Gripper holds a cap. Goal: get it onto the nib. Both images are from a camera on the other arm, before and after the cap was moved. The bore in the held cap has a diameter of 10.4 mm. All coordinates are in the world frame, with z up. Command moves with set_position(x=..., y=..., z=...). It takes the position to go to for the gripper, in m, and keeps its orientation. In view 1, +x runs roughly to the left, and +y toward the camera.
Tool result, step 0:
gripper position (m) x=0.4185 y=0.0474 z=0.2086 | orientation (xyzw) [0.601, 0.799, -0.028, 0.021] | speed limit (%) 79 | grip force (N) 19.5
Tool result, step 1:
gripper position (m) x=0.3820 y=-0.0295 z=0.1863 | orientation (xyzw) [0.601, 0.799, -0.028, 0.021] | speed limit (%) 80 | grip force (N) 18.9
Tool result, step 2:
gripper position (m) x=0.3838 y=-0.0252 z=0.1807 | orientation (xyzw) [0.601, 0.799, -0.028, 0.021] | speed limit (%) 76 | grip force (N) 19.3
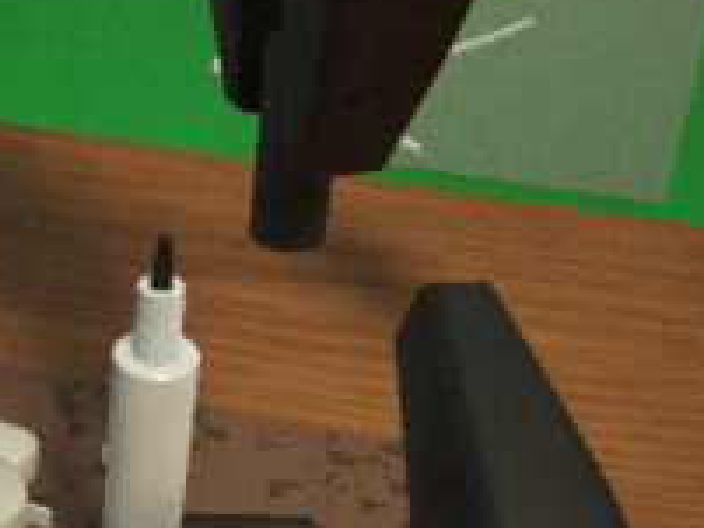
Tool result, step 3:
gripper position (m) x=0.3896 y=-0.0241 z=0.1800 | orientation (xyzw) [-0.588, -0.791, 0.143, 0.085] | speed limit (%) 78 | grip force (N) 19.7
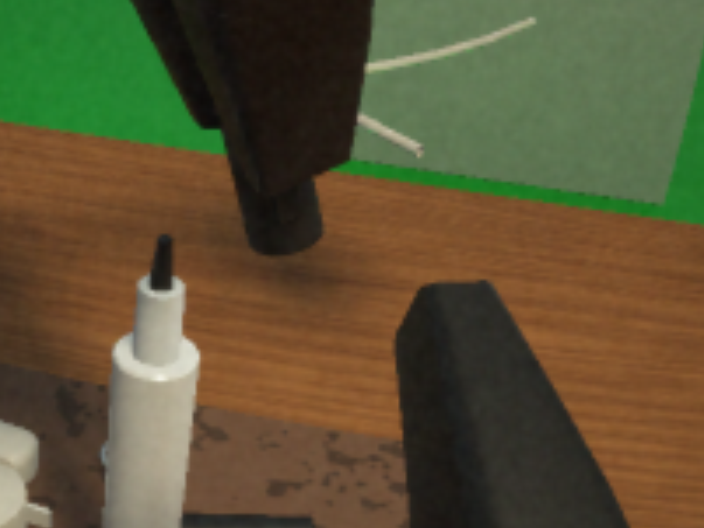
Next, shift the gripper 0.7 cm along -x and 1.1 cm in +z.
set_position(x=0.3826, y=-0.0241, z=0.1910)
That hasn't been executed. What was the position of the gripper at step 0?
x=0.4185 y=0.0474 z=0.2086
